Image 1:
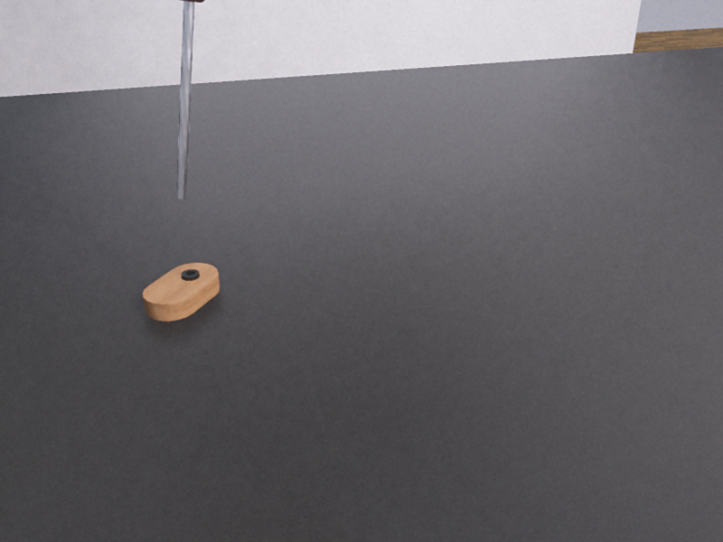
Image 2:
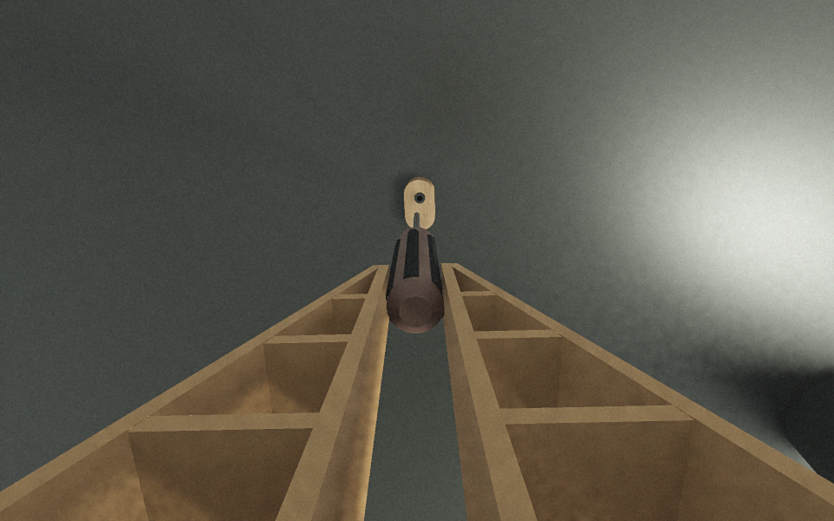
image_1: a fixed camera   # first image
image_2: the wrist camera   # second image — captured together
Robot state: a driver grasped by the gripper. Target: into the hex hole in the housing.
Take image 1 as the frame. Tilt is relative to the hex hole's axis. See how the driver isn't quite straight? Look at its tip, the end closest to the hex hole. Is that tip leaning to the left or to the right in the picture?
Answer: Left

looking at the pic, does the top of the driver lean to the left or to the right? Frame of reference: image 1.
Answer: right

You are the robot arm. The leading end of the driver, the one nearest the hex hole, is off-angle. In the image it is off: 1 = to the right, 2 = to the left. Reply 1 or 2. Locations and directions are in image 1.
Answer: 2

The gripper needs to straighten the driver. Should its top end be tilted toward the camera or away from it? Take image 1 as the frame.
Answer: toward

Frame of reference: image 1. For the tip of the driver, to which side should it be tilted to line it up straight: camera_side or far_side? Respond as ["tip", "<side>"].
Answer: ["tip", "far_side"]
